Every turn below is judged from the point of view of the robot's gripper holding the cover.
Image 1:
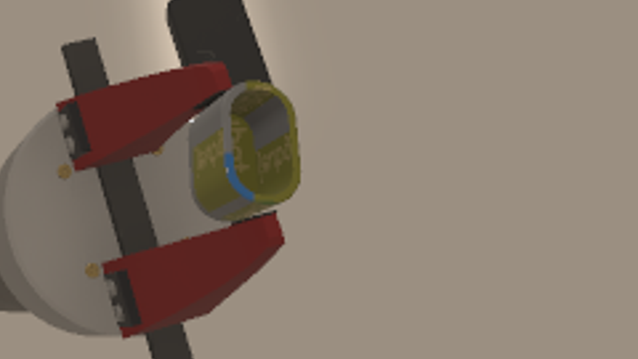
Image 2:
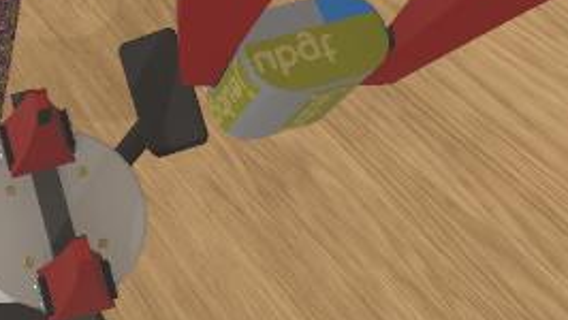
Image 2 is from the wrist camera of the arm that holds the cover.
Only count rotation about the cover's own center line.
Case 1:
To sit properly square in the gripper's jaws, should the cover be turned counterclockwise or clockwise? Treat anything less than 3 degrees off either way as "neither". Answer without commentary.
Clockwise

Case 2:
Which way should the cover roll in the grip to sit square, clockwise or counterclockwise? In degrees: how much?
17 degrees clockwise

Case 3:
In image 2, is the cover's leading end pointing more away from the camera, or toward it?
Away
